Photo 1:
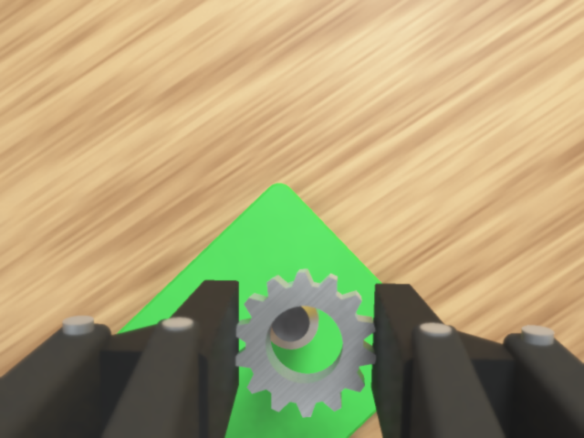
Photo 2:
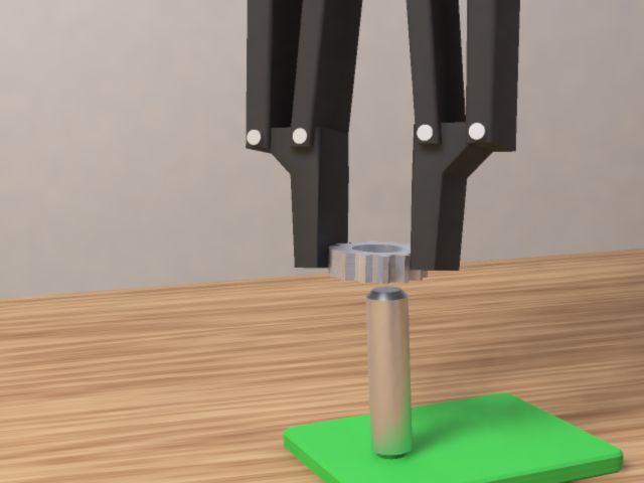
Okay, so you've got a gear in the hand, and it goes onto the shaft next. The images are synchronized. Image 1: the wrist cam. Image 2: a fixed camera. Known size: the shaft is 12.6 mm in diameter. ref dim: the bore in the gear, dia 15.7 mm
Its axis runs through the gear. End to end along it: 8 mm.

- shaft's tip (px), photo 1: [290, 322]
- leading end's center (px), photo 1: [306, 337]
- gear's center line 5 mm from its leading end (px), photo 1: [304, 341]
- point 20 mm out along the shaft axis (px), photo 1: [285, 336]
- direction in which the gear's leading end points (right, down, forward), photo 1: [0.09, -0.01, 1.00]
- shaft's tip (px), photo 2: [386, 289]
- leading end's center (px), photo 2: [377, 274]
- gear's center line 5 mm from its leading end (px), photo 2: [378, 258]
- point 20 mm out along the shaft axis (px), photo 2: [384, 222]
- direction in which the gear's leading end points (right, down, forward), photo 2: [-0.02, 0.99, 0.15]
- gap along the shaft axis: 3.7 mm
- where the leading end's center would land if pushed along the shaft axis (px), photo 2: [378, 287]
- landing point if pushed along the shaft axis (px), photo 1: [306, 334]

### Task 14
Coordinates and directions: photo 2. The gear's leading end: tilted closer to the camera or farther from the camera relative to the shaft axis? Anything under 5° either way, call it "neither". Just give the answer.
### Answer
neither

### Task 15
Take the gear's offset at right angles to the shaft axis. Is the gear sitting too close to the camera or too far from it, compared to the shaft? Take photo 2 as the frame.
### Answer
Too far

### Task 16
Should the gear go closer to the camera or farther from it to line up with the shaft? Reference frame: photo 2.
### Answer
Closer

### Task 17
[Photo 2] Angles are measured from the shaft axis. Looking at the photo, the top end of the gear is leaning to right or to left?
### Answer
right

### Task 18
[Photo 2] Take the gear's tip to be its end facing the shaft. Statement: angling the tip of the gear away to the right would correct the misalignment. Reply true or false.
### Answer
true

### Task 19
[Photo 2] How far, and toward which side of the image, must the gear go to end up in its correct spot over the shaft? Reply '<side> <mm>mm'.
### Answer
right 2.5mm

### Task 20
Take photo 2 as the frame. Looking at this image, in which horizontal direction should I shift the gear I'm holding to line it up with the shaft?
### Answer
To the right.
